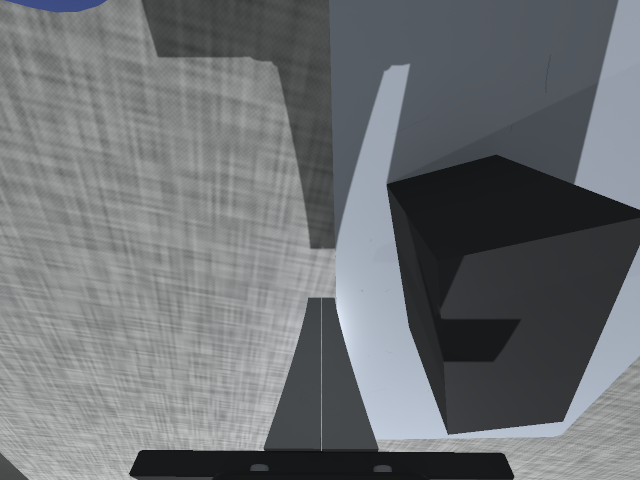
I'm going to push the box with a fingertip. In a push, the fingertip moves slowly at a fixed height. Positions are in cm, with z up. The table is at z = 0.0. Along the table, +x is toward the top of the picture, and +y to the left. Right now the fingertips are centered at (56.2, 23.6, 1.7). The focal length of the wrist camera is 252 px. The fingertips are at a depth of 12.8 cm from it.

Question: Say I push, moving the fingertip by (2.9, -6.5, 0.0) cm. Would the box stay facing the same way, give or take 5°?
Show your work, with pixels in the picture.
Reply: The push goes from (321, 301) to (467, 254).
In the picture, it goes mostly right.
The center of mass is at (471, 298). Projected to the push's height, it's at (458, 279).
The push's line passes above the center of mass.
Pushing right, above the center of mass, turns it clockwise.
Answer: No.

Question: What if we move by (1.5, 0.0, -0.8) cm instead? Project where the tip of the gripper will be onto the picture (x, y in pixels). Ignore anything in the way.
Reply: (321, 268)

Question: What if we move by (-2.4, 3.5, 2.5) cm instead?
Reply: (246, 376)

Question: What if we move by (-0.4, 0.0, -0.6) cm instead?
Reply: (321, 298)
